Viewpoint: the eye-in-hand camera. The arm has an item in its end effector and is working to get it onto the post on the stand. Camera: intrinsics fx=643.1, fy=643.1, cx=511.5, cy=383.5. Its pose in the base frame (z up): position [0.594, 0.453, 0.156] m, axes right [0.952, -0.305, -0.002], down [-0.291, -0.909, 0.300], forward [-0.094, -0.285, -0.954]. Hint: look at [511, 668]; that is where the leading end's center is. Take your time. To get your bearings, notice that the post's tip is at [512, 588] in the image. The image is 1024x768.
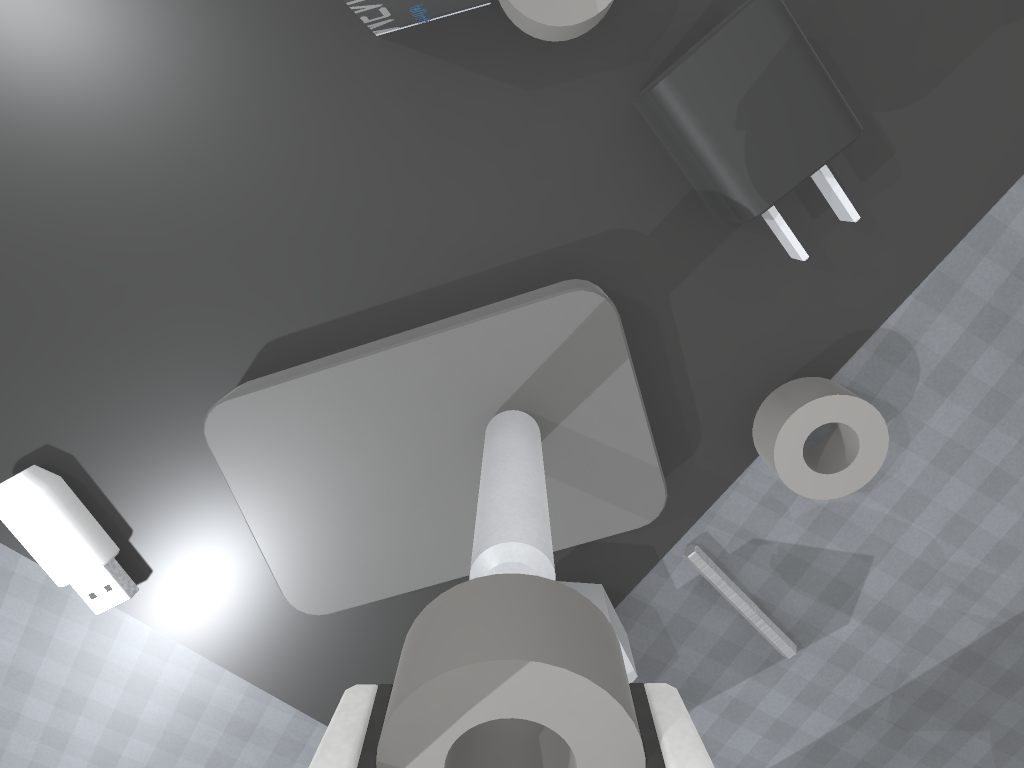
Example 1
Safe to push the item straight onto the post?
Yes. It's lined up and straight, so slide it straight on.
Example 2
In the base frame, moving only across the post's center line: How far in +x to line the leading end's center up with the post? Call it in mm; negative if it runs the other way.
0.0
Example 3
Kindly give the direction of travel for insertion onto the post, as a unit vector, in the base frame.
[0.00, 0.00, -1.00]
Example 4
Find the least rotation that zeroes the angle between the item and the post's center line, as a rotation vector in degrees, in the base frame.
[1, 0, 0]
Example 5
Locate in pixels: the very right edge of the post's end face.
[542, 588]
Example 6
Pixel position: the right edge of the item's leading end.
[622, 669]
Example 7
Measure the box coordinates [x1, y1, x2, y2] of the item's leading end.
[401, 572, 621, 755]
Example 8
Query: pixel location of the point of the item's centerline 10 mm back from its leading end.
[511, 735]
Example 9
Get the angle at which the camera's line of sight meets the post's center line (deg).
35°
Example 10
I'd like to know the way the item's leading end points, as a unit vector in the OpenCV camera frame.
[0.01, -0.29, 0.96]
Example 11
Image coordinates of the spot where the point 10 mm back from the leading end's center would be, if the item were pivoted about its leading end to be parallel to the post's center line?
[511, 736]
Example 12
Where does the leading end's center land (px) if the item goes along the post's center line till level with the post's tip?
[512, 587]
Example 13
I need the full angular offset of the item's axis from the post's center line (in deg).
1°
